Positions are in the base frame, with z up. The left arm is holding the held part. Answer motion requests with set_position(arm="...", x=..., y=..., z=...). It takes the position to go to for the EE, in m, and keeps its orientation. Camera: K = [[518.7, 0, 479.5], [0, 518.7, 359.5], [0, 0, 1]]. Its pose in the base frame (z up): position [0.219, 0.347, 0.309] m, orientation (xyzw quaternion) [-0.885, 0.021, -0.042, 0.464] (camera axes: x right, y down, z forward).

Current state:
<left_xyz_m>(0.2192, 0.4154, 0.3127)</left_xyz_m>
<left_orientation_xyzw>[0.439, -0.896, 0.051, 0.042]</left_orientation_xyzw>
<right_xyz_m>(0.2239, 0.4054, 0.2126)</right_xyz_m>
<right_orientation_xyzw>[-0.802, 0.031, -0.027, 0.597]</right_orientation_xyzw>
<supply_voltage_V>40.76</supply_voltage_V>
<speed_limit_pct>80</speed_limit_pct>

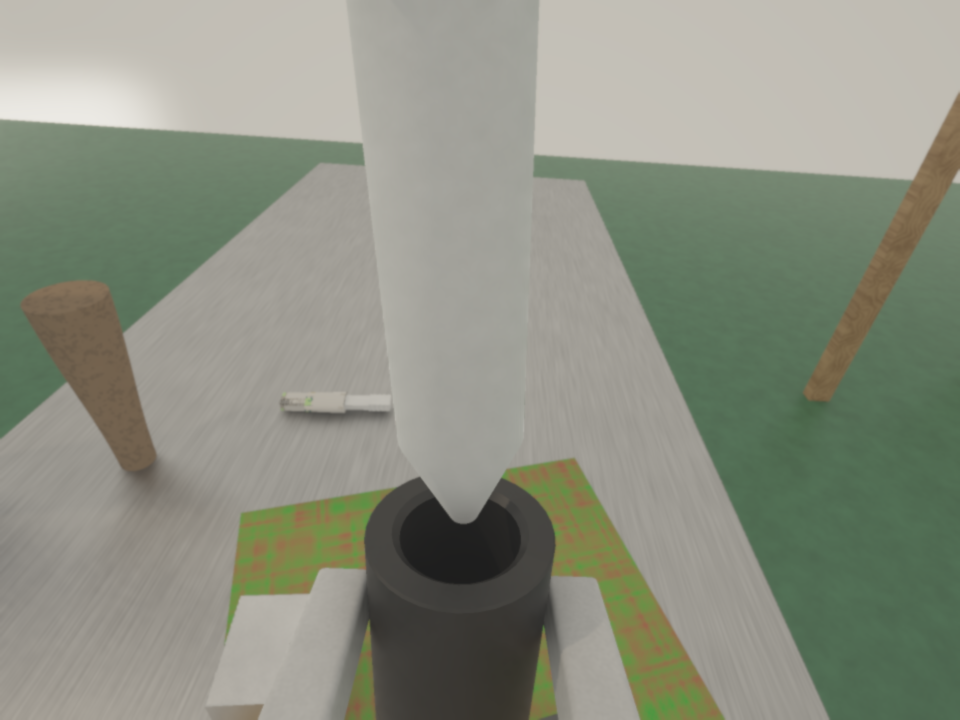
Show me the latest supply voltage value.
40.76 V
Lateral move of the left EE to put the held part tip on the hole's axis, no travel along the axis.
set_position(arm="left", x=0.2186, y=0.4132, z=0.3130)
